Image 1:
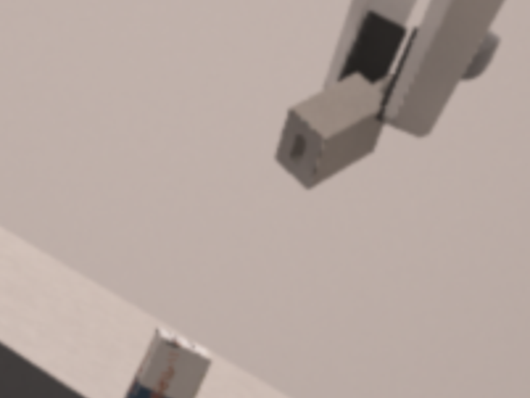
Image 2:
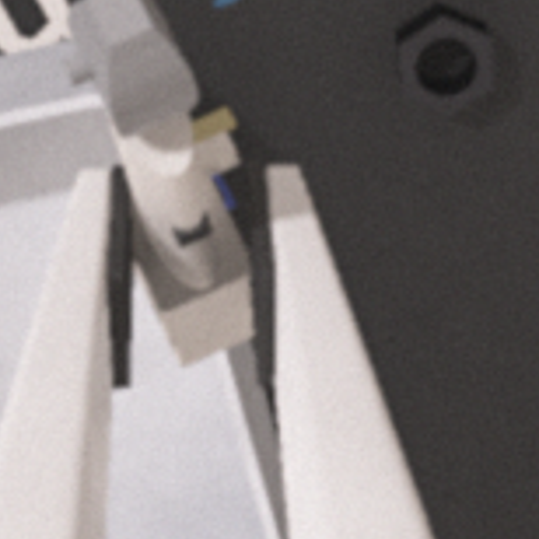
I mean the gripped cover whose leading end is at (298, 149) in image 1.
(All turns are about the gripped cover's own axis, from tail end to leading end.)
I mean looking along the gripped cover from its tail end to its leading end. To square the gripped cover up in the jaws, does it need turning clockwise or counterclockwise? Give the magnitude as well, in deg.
Clockwise, 23 degrees
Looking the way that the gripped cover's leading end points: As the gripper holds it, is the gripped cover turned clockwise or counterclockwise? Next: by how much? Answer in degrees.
Counterclockwise, 23 degrees
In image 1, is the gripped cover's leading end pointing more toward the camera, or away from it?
Toward
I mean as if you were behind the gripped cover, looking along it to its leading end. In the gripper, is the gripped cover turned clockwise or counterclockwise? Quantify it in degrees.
Counterclockwise, 23 degrees
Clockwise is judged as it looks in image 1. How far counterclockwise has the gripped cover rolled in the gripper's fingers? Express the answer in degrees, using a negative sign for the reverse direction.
-23
